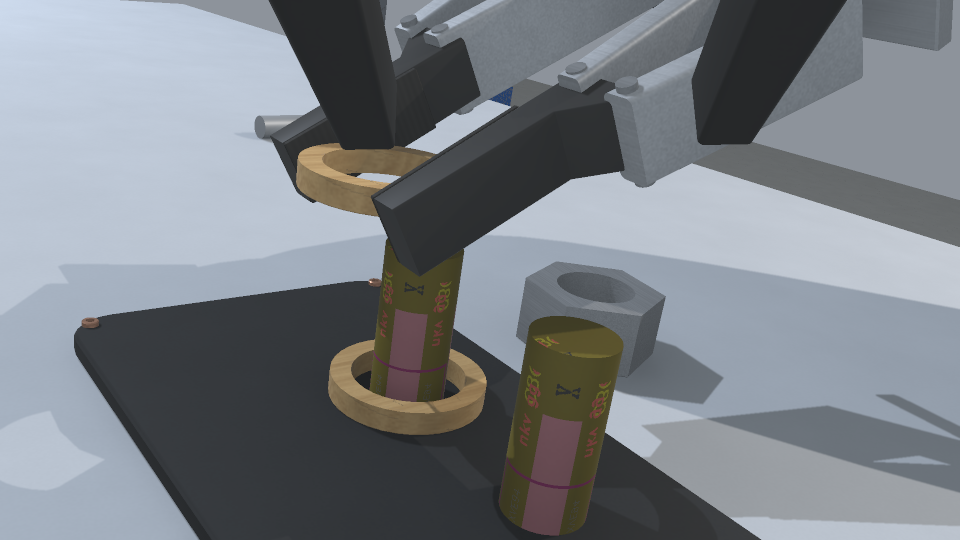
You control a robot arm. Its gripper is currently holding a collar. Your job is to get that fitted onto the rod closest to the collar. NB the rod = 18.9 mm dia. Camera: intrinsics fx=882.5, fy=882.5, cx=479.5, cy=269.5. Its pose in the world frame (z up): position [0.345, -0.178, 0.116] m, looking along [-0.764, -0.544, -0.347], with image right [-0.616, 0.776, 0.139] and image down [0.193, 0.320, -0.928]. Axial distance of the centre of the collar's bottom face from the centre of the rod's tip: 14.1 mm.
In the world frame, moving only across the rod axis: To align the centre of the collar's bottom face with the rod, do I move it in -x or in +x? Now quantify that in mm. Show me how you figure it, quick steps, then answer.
Move right ≈ 10.6 mm, along [-0.66, 0.76, 0.00]
Move away from the camera ≈ 6.5 mm, along [-0.76, -0.66, 0.00]
x: 10.6 × -0.66 + 6.5 × -0.76 = -11.9 mm
So: -x, 11.9 mm
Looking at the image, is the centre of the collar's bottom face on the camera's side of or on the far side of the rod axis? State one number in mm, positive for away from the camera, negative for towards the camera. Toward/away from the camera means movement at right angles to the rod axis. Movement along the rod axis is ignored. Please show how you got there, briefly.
Bottom at (385, 191), rod at (425, 245)
Gap along the axis ≈ 14.1 mm
Pushed straight on, it lands at (379, 249)
Its miss has a component of 9.2 px towards the camera
Scale that way ≈ 1.42 px/mm
Offset = 9.2 / 1.42 = 6.5 mm
So: -6.5
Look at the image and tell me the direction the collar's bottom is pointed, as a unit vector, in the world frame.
[0.00, 0.00, -1.00]
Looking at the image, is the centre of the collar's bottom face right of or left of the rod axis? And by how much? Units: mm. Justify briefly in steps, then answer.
Bottom at (385, 191), rod at (425, 245)
Gap along the axis ≈ 14.1 mm
Pushed straight on, it lands at (379, 249)
Its miss has a component of 45.2 px left
Scale that way ≈ 4.27 px/mm
Offset = 45.2 / 4.27 = 10.6 mm
So: Left, 10.6 mm
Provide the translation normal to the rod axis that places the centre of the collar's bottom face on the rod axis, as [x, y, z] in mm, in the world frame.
[-11.8, 3.7, 0.0]
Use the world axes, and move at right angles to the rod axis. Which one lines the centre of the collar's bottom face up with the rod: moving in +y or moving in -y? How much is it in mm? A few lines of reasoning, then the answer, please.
Move right ≈ 10.6 mm, along [-0.66, 0.76, 0.00]
Move away from the camera ≈ 6.5 mm, along [-0.76, -0.66, 0.00]
y: 10.6 × 0.76 + 6.5 × -0.66 = 3.8 mm
So: +y, 3.8 mm
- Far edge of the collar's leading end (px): (389, 169)
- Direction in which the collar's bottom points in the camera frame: [-0.14, 0.93, 0.35]
